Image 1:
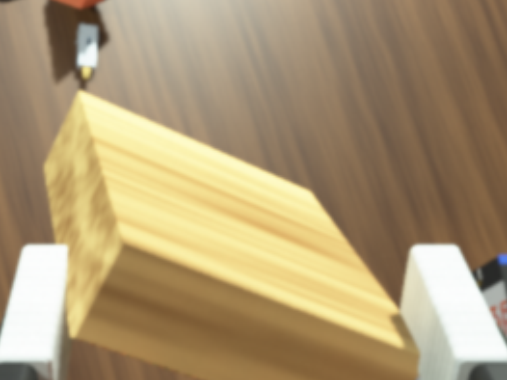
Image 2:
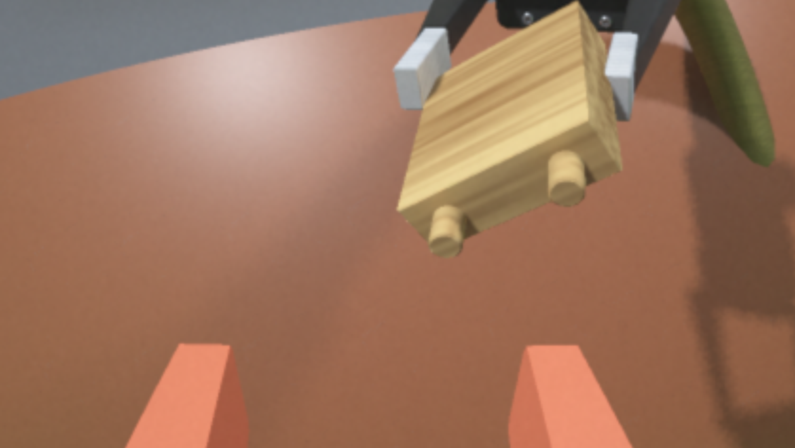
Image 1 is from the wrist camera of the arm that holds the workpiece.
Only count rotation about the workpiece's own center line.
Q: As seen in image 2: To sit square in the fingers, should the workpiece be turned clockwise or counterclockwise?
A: Clockwise
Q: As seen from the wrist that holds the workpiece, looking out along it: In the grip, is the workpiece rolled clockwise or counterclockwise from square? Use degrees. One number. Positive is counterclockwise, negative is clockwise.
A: -27
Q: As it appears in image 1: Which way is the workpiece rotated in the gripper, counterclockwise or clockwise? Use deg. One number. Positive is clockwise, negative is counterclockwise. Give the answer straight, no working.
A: 27
